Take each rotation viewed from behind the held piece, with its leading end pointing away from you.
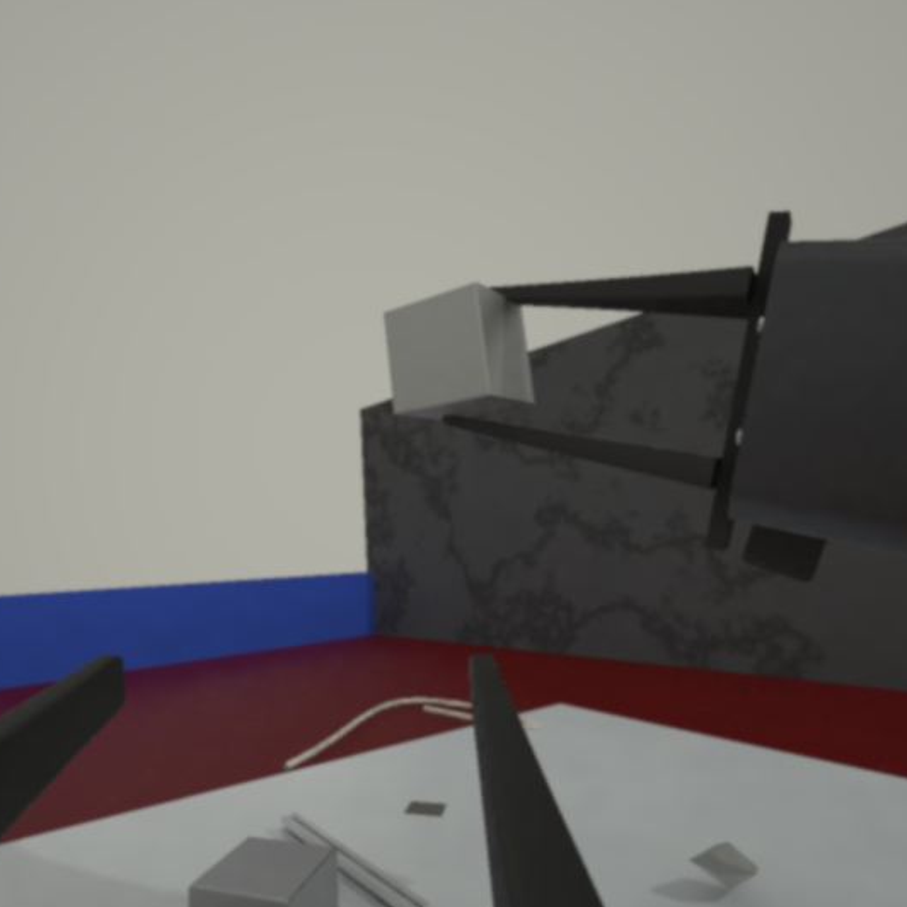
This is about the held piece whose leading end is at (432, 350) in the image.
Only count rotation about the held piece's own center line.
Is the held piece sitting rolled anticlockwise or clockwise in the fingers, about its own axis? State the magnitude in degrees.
18° clockwise
